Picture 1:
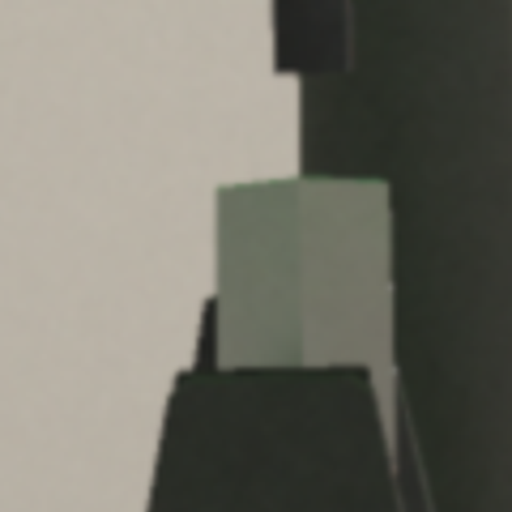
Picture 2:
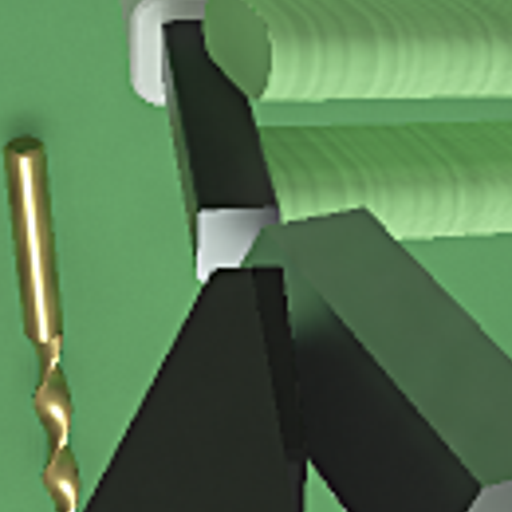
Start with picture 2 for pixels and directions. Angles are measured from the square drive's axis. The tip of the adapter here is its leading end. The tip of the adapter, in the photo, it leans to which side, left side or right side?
left

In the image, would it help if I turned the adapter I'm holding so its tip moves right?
Yes

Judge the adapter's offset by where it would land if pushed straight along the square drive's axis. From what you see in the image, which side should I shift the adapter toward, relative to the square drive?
The left

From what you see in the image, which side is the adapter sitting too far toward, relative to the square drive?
The right

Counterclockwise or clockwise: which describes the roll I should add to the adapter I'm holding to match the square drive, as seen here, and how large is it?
Clockwise, 29°.

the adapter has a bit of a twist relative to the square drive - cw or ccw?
ccw
